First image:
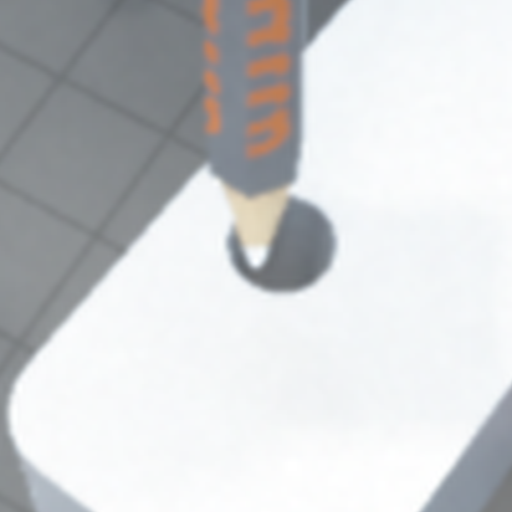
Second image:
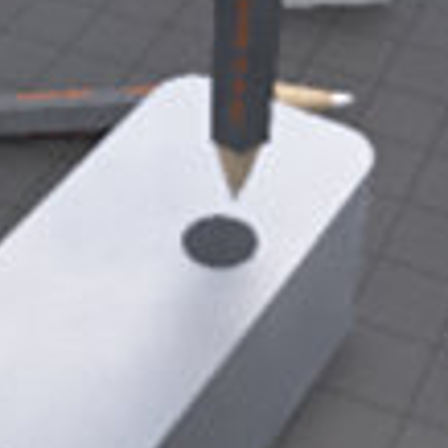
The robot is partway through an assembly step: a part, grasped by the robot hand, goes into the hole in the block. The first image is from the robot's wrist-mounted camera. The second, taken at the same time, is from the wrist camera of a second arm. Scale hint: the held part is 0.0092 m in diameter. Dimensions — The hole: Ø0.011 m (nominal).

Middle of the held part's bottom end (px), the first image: (255, 262)
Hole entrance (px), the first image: (281, 243)
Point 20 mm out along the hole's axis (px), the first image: (282, 142)
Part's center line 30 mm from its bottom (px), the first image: (255, 48)
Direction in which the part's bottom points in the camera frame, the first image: [0.00, 0.69, 0.72]
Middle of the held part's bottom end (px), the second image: (234, 199)
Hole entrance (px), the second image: (220, 241)
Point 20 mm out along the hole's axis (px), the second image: (223, 130)
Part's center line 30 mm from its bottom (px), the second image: (244, 51)
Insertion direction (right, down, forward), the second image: [0.05, 0.76, 0.65]
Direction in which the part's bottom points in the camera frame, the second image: [0.05, 0.63, 0.78]
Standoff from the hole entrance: 4.0 mm
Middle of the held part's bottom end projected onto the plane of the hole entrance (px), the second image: (233, 220)
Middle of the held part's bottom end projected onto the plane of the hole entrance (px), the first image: (256, 280)
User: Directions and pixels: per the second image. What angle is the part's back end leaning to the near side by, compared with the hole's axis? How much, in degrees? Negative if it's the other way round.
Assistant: 10.3
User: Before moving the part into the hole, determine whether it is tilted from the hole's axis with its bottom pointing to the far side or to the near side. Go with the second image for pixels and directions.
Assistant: Far side
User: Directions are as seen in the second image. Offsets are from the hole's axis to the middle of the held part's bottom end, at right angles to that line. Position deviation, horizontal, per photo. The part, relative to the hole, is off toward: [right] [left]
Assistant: Right
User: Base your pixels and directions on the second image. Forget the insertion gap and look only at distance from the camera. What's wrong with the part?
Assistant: Too far from the camera.
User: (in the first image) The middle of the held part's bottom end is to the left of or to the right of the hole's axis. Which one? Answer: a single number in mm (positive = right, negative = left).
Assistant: -2.5
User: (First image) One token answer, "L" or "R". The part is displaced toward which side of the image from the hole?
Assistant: L
